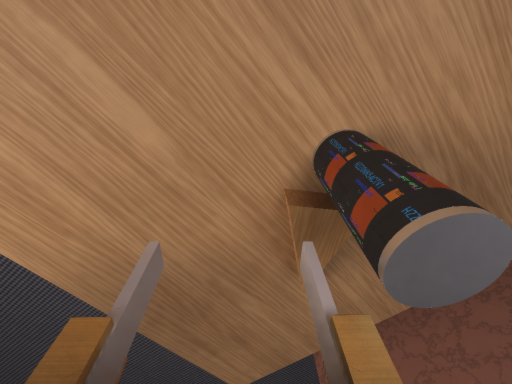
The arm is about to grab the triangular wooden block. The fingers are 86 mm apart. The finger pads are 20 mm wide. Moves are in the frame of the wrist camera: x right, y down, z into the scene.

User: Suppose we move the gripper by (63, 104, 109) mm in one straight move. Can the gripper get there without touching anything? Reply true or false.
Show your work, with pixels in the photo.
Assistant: Path of the gripper's tip: (232, 253) to (300, 325)
Height above the table: 92 mm to 44 mm
Nothing is in the way.
Answer: true

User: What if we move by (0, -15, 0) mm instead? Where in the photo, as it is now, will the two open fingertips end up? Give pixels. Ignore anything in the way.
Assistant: (162, 229) and (301, 229)

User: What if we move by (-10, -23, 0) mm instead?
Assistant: (145, 217) and (285, 217)

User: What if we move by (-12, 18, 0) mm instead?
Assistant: (142, 283) and (281, 282)

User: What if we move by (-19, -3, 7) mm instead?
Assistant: (136, 246) and (270, 246)
